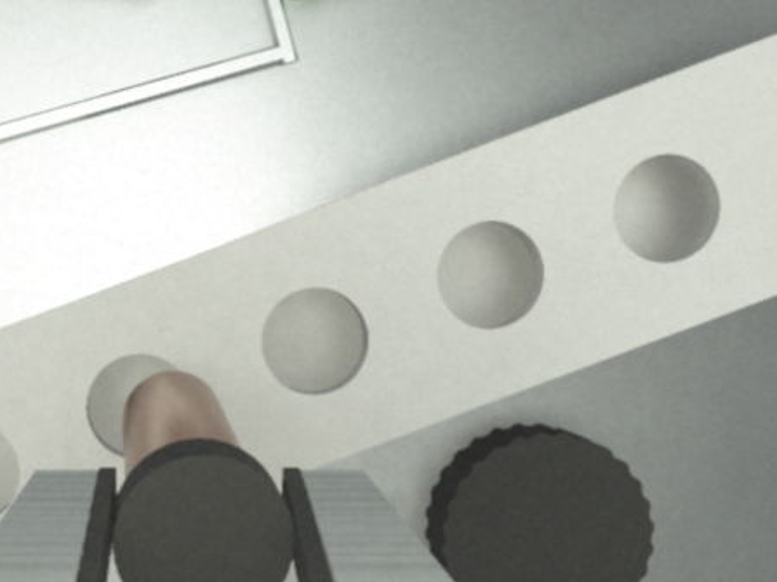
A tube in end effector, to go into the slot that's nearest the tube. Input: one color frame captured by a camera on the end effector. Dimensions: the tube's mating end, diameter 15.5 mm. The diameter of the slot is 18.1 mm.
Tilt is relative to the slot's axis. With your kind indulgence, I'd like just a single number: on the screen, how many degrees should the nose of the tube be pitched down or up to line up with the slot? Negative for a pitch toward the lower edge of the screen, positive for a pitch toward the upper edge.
-4°
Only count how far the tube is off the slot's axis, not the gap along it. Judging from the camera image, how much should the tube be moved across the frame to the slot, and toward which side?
5 mm toward the left
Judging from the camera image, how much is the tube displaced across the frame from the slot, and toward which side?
5 mm toward the right
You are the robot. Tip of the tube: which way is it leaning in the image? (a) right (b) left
b
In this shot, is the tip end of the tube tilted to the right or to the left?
It's tilted to the left.
